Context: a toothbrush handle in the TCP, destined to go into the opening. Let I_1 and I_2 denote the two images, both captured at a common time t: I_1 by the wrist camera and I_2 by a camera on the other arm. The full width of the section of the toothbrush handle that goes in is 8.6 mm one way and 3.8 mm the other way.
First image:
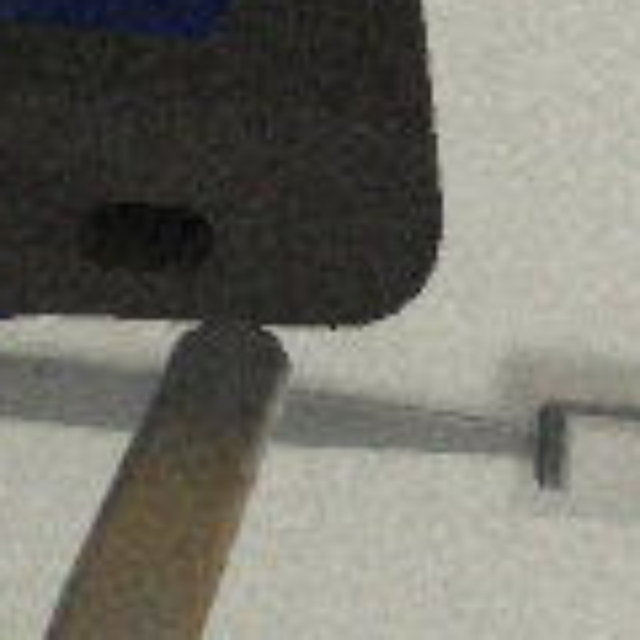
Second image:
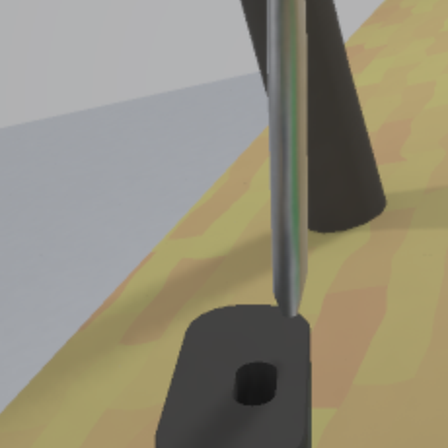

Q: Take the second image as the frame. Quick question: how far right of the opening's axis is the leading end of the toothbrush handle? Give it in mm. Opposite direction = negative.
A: 4.8

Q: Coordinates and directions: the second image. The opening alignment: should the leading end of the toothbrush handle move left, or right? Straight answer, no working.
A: Left

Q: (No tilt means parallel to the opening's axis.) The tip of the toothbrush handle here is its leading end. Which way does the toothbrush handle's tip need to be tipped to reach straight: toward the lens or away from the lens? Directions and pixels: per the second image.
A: Toward the lens, by 8°.

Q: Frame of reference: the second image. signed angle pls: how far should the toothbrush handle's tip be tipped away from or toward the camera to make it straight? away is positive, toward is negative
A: -8°

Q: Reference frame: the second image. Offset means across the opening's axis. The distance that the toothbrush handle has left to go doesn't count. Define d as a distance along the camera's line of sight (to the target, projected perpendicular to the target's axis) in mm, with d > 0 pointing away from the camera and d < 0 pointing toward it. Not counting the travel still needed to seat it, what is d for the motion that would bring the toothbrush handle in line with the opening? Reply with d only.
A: -7.3

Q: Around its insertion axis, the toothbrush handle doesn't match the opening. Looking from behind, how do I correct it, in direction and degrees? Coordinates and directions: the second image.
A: Counter-clockwise by 8°

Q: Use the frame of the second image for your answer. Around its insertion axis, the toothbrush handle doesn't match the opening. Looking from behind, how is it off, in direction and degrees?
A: Clockwise by 8°

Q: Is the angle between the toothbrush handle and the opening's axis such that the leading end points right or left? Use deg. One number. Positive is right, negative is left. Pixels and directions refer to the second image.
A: 0

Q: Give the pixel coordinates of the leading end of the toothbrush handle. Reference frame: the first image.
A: (243, 337)

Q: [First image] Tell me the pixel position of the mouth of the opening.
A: (145, 238)

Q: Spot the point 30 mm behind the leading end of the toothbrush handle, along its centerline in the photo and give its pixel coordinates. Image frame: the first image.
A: (157, 550)

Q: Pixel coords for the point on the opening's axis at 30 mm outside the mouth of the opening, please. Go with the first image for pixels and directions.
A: (109, 430)

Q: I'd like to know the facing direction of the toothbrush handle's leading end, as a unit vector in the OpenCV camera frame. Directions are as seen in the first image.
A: [0.19, -0.24, 0.95]

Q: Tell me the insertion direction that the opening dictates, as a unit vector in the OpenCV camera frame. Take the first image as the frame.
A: [0.05, -0.25, 0.97]

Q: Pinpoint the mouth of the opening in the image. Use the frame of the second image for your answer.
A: (255, 382)

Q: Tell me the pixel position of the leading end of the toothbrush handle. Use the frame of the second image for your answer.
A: (291, 305)

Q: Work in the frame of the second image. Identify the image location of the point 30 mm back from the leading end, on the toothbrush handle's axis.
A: (287, 96)

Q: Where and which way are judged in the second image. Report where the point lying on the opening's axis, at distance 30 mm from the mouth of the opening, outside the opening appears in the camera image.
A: (250, 157)

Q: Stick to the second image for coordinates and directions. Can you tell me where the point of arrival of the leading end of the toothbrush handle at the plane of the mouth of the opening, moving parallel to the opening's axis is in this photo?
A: (291, 351)

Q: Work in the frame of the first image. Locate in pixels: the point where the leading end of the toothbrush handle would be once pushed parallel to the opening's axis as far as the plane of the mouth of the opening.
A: (246, 296)
